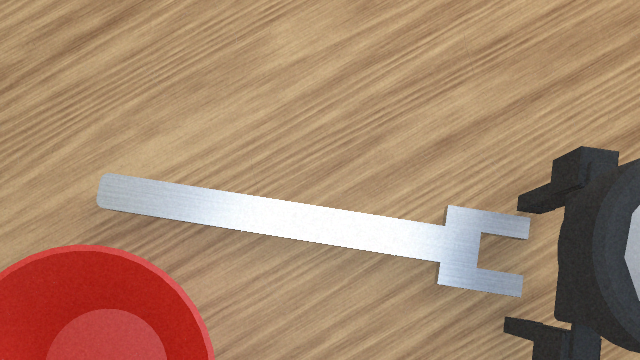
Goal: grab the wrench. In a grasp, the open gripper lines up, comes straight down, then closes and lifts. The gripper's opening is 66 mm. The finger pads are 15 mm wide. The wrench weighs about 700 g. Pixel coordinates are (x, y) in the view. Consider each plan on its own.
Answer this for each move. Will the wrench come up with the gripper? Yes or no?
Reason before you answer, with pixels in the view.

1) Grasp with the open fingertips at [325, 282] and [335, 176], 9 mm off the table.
Way in: clear.
The fingers overlap it by 5 mm from their tips.
Width at the pads: 22 mm
Once gripped, the pads press on it head-on.
Weight: about 700 g
Center of mass: [330, 226], 1 mm horizontally from the middle of where it's gripped
The pads can hold that.
Answer: Yes

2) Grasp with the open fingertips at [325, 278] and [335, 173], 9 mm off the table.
Way in: clear.
The fingers overlap it by 4 mm from their tips.
Width at the pads: 22 mm
Once gripped, the pads press on it head-on.
Weight: about 700 g
Center of mass: [330, 226], 1 mm horizontally from the middle of where it's gripped
The pads can hold that.
Answer: Yes

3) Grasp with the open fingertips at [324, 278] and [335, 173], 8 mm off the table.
Way in: clear.
The fingers overlap it by 5 mm from their tips.
Width at the pads: 22 mm
Once gripped, the pads press on it head-on.
Weight: about 700 g
Center of mass: [330, 226], 1 mm horizontally from the middle of where it's gripped
The pads can hold that.
Answer: Yes
